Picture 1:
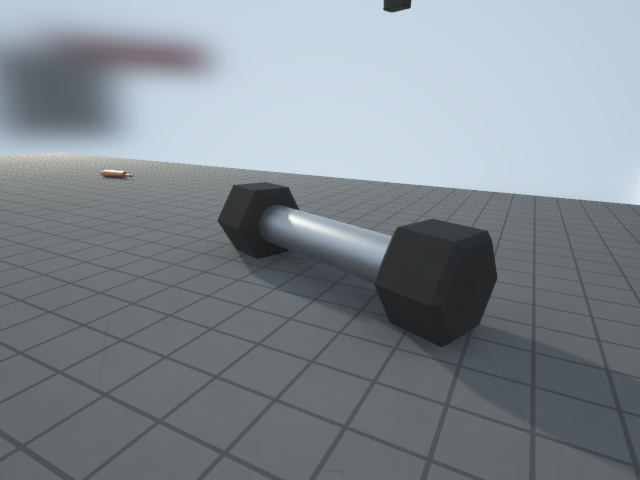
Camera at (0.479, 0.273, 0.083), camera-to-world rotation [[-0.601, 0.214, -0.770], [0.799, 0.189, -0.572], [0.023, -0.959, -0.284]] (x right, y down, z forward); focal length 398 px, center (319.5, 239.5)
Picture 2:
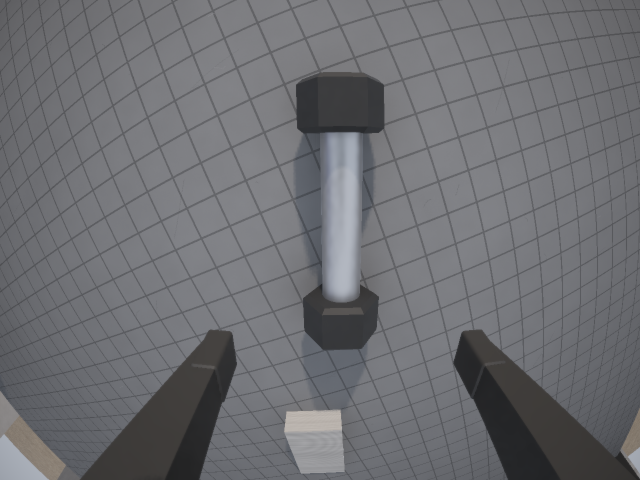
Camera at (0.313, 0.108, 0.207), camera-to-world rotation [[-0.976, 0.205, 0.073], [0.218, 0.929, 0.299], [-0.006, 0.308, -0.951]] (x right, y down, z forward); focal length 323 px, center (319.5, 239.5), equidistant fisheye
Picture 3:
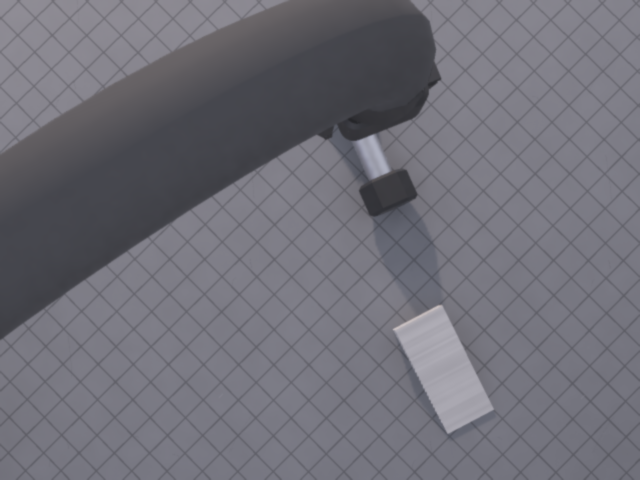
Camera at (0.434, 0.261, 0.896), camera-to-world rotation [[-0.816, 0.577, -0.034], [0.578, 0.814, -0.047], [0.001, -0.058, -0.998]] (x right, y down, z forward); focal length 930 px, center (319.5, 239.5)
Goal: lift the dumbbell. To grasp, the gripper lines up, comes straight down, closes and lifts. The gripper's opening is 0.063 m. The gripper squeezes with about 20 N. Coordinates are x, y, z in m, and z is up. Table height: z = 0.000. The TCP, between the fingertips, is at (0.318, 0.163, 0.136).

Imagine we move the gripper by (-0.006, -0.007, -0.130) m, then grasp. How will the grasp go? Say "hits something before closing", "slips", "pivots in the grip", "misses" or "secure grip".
secure grip

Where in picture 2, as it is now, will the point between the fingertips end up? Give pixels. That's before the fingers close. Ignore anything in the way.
(340, 212)

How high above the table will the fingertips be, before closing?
0.006 m

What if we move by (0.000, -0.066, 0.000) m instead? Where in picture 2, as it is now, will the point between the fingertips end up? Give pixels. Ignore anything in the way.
(290, 98)

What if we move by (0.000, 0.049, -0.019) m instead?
(366, 413)

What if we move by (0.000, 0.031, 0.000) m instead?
(365, 422)

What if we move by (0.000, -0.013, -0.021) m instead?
(336, 278)
